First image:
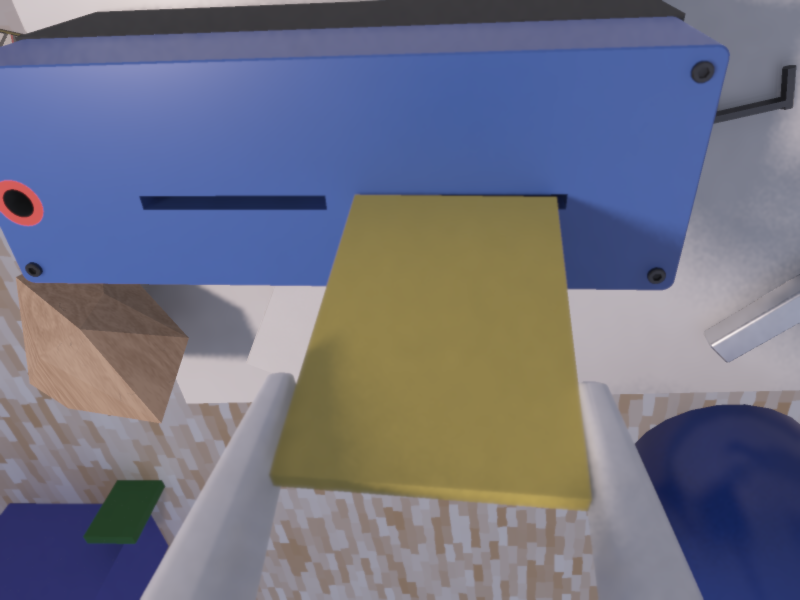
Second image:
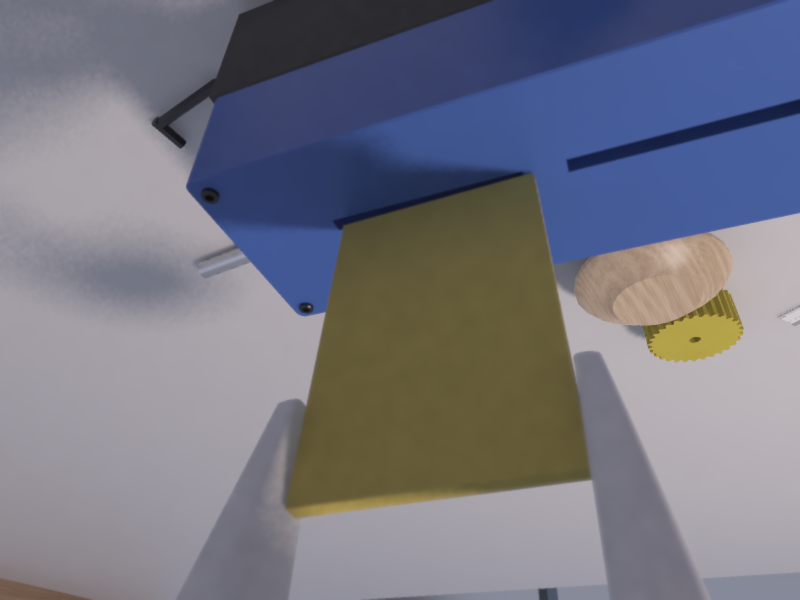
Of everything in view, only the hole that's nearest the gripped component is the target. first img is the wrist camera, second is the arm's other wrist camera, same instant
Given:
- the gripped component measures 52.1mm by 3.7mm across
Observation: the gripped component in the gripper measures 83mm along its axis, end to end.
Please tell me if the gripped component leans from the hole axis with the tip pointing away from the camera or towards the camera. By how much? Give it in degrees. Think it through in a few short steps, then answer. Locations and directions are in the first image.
If it were straight, the gripped component would be seen about 25° from end-on
It's seen about 35° from end-on
Its tail end leans 35 - 25 = 10° away from the camera, so its tip points towards the camera
Answer: Towards, 10°
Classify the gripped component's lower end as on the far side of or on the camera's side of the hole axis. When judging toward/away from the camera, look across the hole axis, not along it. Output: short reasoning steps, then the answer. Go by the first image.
The first image: tip at [453, 201], hole at [464, 202]
The second image: tip at [436, 205], hole at [425, 202]
Let g be the gap along the axis, d the offset away from the first image's camera, and s the offset to the right in the first image
s ≈ -2.9 mm
In the first image it looks -0.2 mm out along the axis: 0.42 g + 0.91 d + 0.02 s = -0.2
In the second image it looks 0.8 mm out along the axis: 0.7 g - 0.68 d + 0.22 s = 0.8
Solving: g = 1.3 mm, d = -0.8 mm
Answer: Camera's side
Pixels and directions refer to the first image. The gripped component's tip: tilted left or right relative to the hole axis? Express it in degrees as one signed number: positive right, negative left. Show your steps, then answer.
Tip at [453, 201]
50 mm back along its center line: [439, 343]
If it were straight, that would be at [447, 311]
The difference has a component of 7.3 px left
At about 5.1 px/mm, that's 7.3 / 5.1 = 1.4 mm
Its tail end leans asin(1.4 / 50) = 2° that way, so its tip points right
Answer: 2
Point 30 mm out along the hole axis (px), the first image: [463, 259]
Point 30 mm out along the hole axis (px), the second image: [424, 292]
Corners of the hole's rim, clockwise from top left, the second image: [332, 220], [522, 171], [525, 183], [338, 230]
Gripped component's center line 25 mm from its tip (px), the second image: [435, 267]
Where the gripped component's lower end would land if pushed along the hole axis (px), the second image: [436, 202]
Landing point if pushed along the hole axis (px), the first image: [453, 199]
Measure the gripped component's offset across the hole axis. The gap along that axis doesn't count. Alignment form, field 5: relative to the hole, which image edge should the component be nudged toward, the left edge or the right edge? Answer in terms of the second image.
Left edge
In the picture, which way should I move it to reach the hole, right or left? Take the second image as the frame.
left
